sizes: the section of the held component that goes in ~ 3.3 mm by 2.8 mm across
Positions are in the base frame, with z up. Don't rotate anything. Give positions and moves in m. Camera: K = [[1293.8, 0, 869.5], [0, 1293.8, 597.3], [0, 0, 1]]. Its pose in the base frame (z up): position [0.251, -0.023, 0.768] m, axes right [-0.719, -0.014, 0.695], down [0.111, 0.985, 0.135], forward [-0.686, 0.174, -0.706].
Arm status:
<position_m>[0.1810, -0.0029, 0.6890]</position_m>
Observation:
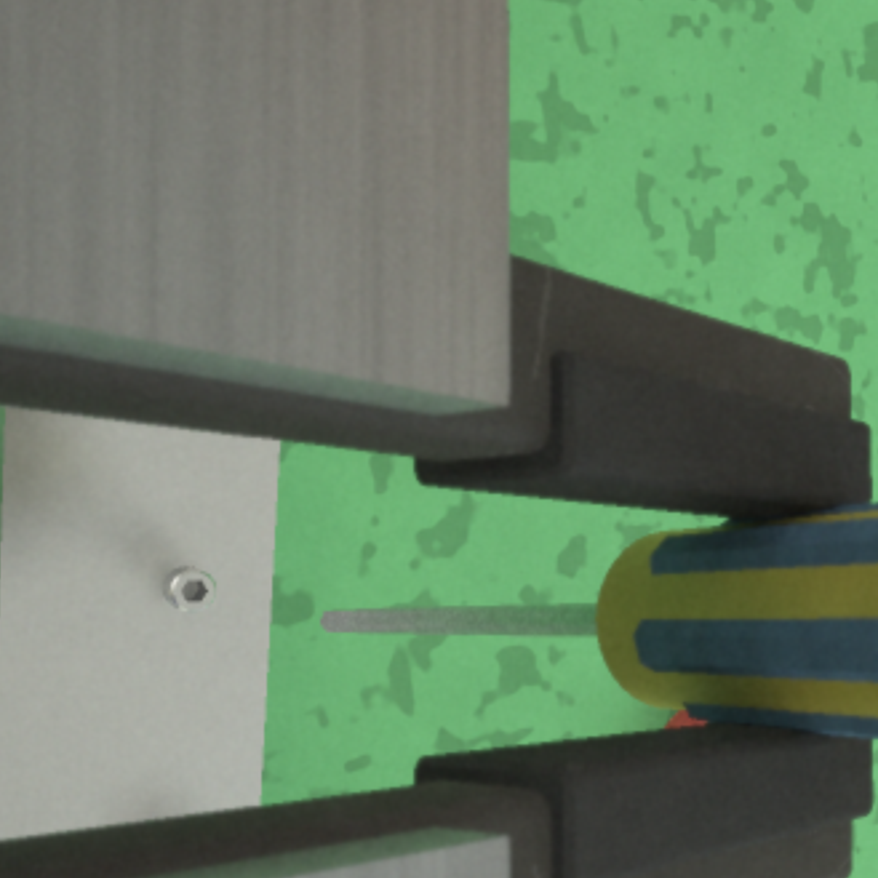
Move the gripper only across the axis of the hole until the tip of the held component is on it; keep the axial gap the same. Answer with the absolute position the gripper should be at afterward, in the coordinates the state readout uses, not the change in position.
[0.1871, -0.0028, 0.6890]
